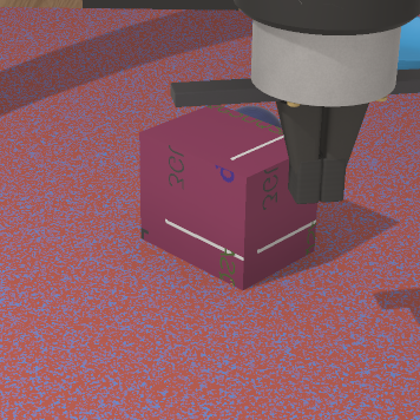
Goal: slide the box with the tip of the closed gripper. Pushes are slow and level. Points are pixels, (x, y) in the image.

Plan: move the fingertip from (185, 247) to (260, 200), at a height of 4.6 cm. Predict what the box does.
It slides, and turns counterclockwise by about 15° (seen from above).
